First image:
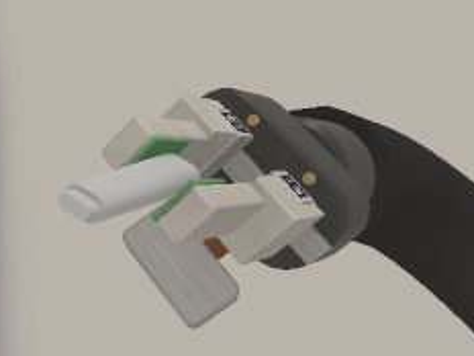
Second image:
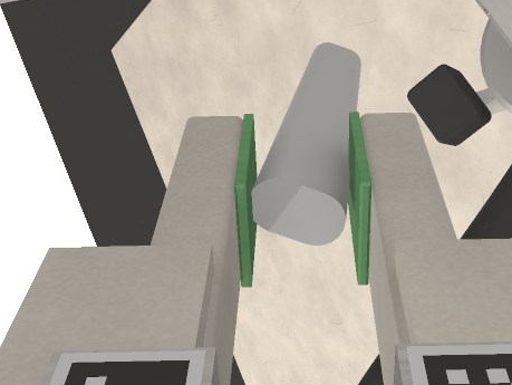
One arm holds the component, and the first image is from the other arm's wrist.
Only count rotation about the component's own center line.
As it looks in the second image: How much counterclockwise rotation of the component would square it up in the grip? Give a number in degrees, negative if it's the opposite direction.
18.8
